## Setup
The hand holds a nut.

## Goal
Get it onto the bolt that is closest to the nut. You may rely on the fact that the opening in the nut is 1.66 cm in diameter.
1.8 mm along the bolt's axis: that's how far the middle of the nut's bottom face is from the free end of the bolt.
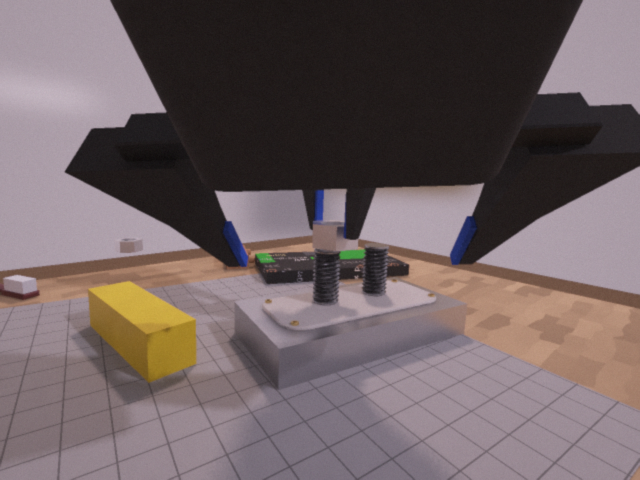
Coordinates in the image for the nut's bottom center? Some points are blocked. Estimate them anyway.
(334, 246)
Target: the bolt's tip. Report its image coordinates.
(327, 249)
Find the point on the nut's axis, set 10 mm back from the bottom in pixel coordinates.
(334, 229)
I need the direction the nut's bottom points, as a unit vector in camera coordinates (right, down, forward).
[-0.03, 0.99, 0.15]
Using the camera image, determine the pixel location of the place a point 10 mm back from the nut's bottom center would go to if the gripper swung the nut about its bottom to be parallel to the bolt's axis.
(334, 229)
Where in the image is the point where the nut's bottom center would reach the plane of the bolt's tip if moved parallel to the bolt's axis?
(334, 249)
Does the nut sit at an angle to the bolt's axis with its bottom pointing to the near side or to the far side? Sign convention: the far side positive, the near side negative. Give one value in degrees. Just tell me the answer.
0
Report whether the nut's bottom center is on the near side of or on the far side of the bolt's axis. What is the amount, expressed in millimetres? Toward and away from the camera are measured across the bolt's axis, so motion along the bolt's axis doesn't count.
Can't tell exactly from this view: somewhere between 1 mm to the near side and 11 mm to the far side. A closer look or another angle would help.
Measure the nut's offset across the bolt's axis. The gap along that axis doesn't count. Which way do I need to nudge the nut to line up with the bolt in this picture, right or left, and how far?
Left, 4 mm
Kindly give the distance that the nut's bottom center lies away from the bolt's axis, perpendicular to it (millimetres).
4
